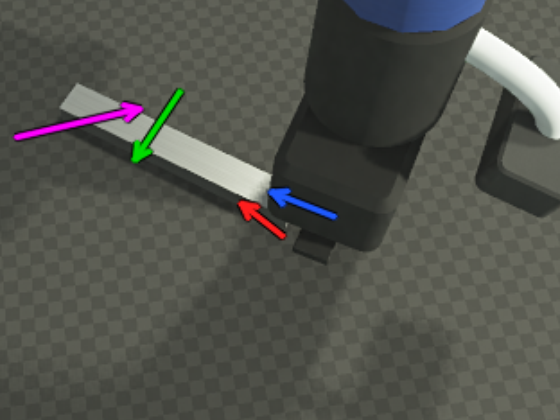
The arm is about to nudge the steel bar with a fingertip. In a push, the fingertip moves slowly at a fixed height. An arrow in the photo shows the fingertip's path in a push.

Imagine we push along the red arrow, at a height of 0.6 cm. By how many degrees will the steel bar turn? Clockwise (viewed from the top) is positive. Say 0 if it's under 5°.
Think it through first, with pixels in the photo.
The push goes from [282, 236] to [241, 203].
In the photo, it goes mostly left.
The center of mass is at [178, 153].
The push's line passes through the center of mass.
Pushing left, through the center of mass, slides it with almost no turn.
Answer: 0
